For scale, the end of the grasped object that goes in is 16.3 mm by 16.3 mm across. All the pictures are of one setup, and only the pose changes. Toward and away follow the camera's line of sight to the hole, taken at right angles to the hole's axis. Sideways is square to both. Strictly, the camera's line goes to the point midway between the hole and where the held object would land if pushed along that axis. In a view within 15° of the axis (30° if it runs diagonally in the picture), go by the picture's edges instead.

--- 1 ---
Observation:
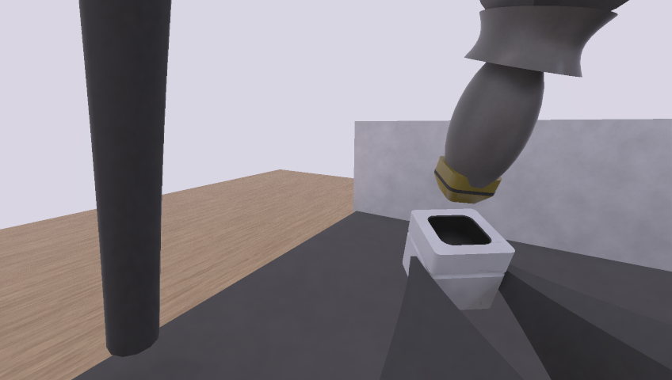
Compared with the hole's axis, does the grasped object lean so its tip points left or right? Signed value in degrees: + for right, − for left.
-7.2
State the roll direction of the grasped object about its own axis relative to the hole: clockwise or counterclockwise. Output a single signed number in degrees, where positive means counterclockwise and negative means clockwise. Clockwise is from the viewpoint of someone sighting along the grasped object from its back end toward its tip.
-1.0
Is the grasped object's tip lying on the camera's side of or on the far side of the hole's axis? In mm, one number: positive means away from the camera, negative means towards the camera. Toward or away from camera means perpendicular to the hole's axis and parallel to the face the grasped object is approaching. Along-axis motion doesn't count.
2.7
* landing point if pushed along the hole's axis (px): (449, 222)

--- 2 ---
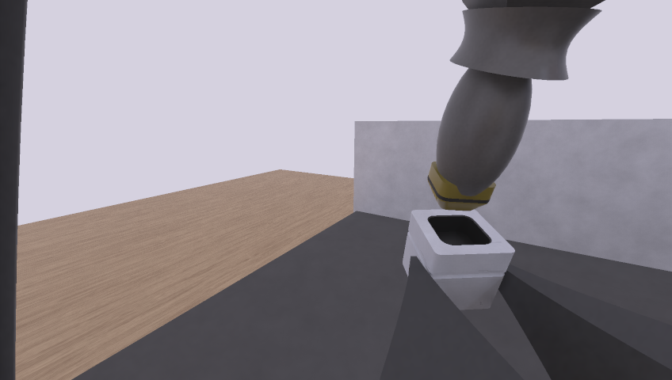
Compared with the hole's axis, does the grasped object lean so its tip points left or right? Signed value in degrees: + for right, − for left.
-4.0
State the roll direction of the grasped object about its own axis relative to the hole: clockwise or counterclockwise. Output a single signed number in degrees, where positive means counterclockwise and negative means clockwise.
-4.9
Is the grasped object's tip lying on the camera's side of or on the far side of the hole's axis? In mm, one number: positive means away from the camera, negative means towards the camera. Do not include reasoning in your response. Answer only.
-2.8
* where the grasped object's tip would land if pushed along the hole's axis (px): (444, 229)

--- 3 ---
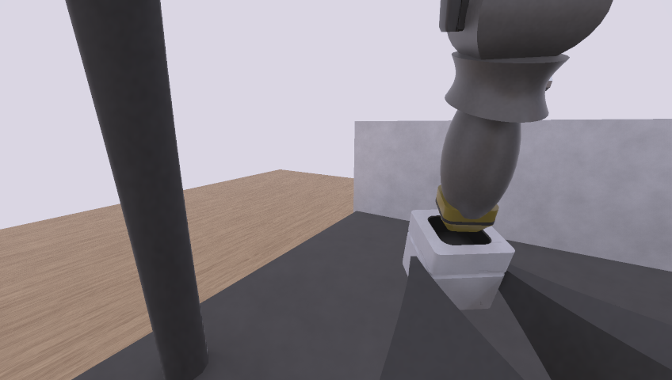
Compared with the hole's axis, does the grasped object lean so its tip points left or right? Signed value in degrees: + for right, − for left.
1.7
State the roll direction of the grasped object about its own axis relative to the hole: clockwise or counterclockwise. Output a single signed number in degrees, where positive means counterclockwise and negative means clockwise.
-10.5
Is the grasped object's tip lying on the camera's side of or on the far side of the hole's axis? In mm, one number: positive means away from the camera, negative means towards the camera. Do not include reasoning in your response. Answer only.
-0.1
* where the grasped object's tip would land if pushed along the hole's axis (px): (458, 229)

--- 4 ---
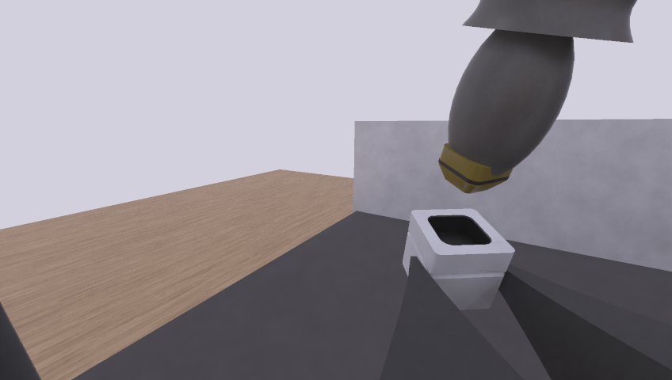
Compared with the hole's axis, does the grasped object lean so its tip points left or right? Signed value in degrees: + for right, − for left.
-6.6
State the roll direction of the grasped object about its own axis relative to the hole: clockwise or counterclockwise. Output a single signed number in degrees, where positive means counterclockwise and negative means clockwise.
19.5
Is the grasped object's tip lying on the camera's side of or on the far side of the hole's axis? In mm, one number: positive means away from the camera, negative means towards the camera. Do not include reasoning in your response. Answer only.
-2.5
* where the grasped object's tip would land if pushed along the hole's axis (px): (452, 231)

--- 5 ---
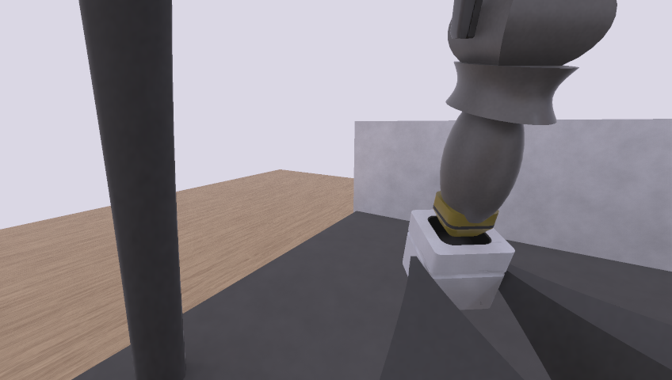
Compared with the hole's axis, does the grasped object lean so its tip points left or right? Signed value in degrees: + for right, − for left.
0.0
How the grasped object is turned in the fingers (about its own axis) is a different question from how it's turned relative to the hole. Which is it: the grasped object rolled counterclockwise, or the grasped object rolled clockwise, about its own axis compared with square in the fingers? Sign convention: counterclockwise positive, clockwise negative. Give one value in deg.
0.0
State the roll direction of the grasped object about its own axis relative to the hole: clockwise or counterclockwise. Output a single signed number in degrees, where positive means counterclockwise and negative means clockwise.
0.0
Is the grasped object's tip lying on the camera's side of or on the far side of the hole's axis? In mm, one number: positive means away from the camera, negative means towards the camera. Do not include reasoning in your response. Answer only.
0.0
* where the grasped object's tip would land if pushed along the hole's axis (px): (457, 228)

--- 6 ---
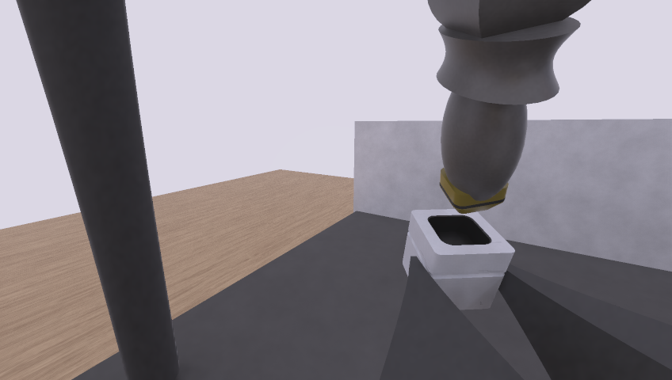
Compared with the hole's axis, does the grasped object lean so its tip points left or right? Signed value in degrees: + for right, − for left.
5.1
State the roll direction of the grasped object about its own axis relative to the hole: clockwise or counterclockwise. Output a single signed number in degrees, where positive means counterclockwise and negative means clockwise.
-1.1
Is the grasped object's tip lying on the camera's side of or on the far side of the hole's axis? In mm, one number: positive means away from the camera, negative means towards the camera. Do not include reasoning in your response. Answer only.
2.0
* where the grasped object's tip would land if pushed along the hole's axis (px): (460, 226)

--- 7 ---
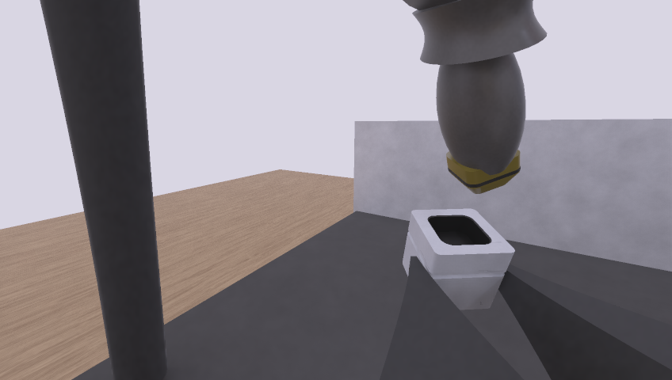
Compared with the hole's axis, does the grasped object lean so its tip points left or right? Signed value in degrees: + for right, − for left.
15.8
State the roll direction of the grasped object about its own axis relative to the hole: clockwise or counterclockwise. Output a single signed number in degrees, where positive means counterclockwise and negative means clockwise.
2.9
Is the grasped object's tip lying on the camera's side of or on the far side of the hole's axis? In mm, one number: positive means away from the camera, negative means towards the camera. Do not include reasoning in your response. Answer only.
2.3
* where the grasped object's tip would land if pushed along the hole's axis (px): (467, 228)
